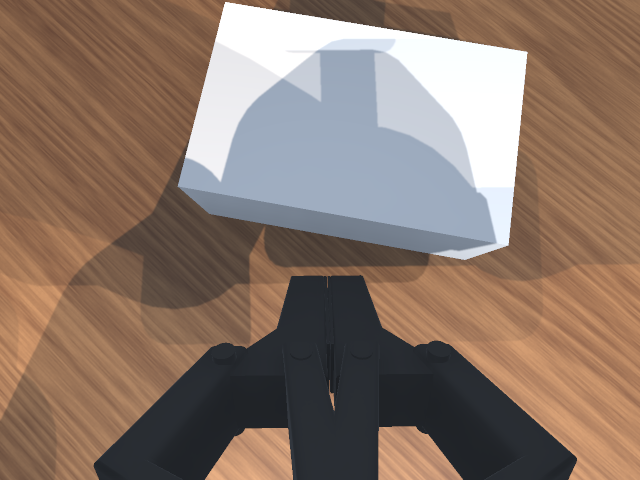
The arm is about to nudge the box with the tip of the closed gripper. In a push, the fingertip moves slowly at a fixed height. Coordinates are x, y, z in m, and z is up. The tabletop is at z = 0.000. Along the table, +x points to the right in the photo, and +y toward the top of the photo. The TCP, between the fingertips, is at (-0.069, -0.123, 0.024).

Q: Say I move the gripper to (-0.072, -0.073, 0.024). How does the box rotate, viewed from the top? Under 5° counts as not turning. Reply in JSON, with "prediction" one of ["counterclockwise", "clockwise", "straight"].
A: {"prediction": "clockwise"}

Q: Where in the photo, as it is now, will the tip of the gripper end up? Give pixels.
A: (317, 132)

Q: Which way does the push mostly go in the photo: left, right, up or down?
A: up

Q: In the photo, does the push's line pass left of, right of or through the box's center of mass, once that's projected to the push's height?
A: Left of it
